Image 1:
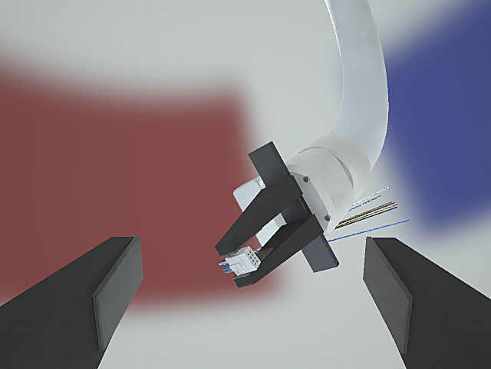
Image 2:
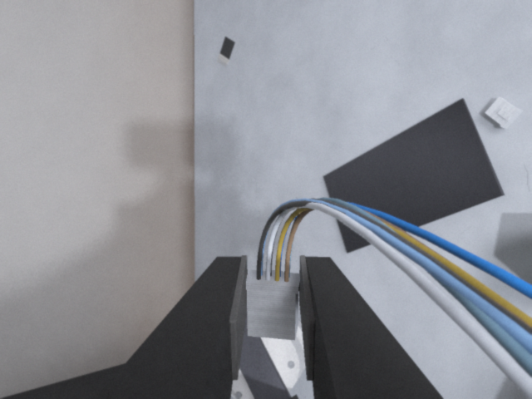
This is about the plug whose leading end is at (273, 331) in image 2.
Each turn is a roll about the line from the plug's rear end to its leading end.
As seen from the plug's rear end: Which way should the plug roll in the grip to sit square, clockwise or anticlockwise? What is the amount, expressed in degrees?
Anticlockwise, 9°
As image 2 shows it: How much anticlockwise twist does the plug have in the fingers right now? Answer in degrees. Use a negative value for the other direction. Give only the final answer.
-9
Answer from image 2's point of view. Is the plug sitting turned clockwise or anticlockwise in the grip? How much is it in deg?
Clockwise, 9°
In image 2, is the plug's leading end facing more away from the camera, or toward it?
Away
